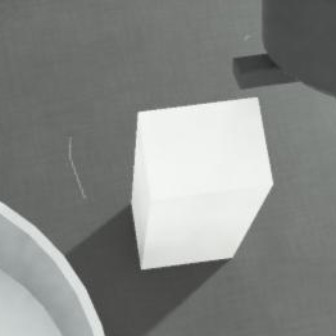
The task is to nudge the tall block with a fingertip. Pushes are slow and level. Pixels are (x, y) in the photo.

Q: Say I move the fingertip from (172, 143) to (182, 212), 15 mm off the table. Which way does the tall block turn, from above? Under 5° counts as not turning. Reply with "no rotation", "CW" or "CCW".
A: no rotation
